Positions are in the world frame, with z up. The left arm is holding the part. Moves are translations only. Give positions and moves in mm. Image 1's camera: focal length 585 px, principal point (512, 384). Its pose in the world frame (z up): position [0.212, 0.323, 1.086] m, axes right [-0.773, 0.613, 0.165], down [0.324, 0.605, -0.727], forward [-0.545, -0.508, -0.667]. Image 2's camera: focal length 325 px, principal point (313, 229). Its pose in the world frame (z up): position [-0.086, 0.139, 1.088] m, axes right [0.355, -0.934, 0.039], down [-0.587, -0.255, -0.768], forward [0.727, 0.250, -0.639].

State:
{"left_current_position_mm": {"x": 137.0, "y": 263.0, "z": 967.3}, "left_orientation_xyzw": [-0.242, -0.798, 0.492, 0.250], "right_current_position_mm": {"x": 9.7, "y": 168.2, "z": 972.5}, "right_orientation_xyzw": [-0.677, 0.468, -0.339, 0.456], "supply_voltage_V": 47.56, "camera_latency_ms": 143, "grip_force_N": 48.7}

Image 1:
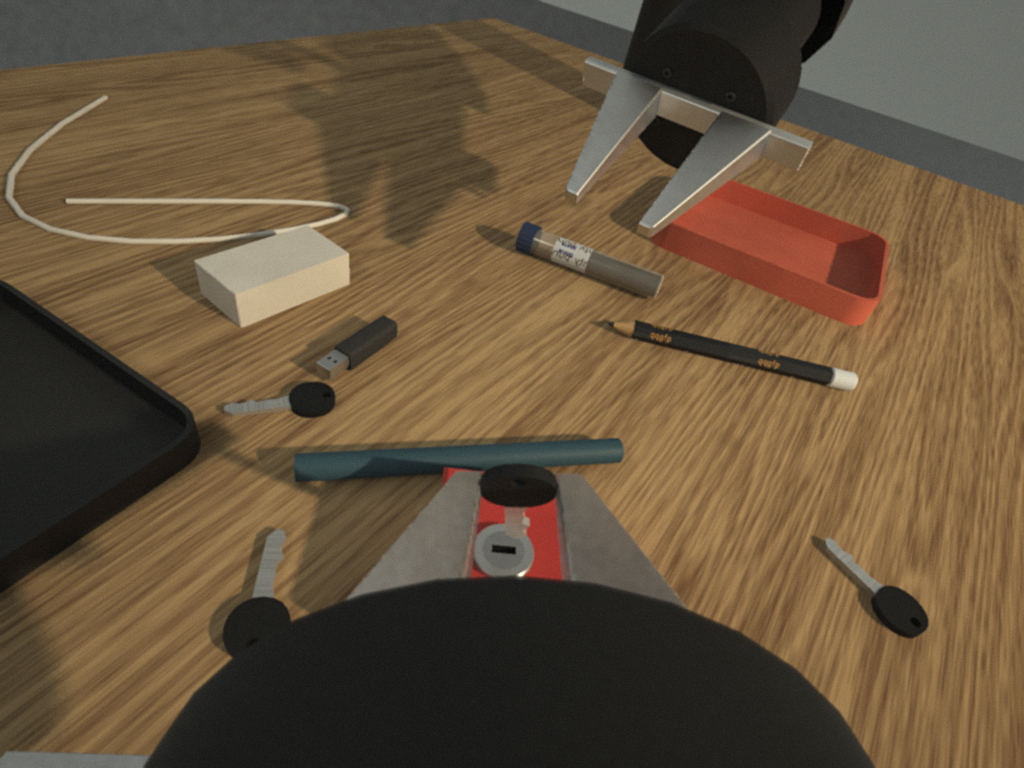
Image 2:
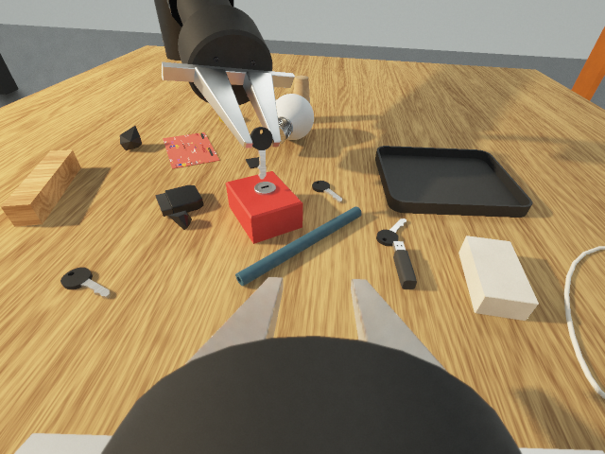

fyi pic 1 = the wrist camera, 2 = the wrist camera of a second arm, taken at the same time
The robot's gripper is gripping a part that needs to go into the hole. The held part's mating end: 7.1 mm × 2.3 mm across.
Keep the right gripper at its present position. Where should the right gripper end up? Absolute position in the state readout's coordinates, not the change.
{"x": 9.7, "y": 168.2, "z": 972.5}
